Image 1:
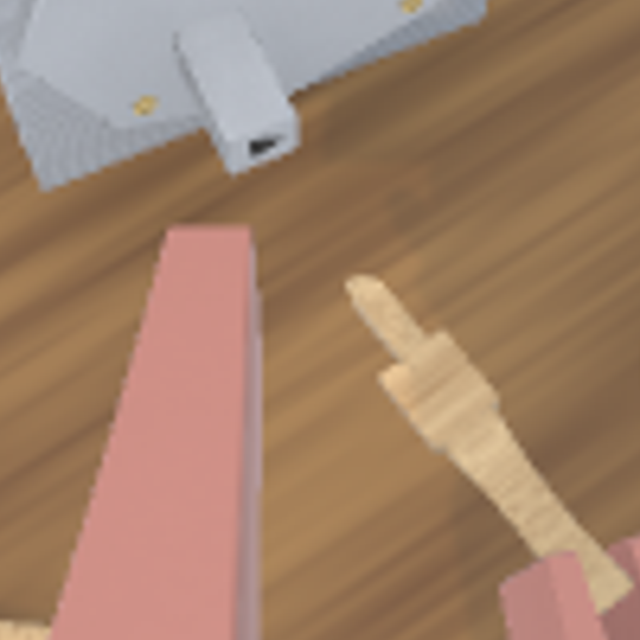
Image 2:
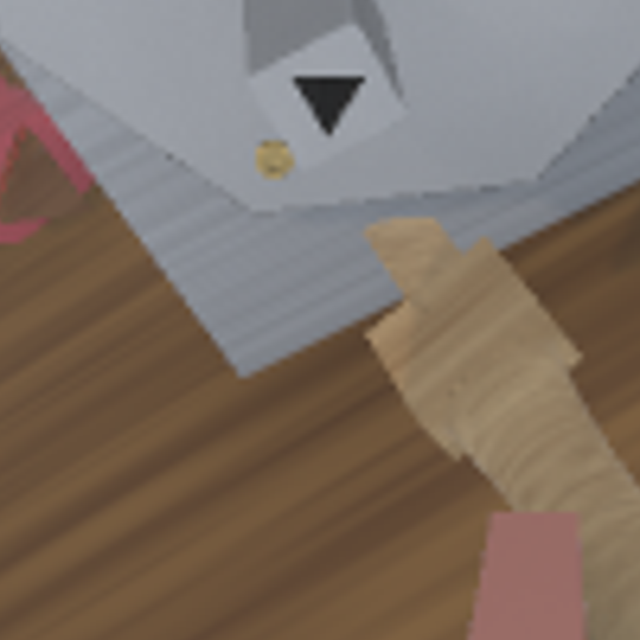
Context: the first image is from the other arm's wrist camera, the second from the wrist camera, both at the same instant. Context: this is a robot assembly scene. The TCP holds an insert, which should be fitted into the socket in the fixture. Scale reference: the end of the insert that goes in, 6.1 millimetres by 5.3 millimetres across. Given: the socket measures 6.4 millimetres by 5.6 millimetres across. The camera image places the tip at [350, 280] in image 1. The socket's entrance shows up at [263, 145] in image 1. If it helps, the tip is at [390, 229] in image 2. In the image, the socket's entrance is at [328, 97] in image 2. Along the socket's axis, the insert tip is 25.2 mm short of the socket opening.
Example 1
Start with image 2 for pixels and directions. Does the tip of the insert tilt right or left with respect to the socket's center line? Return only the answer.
Left
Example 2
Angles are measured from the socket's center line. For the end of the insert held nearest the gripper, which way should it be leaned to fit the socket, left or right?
left
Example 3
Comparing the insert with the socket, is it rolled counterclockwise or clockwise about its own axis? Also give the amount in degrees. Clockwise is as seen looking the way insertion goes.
8.0 deg counterclockwise
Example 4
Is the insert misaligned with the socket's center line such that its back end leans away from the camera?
No
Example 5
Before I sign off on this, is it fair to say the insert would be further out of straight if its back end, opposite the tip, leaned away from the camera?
No
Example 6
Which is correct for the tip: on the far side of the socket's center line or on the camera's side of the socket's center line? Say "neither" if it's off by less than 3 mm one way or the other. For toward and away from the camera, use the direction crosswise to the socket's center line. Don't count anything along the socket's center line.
neither
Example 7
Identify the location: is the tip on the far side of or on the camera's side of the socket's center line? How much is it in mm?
0.5 mm to the far side
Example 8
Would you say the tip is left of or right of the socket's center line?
Right
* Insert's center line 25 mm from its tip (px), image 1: [454, 410]
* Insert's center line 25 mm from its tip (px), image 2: [485, 367]
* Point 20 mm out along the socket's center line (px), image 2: [344, 200]
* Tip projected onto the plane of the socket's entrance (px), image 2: [364, 97]
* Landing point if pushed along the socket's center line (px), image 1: [281, 143]
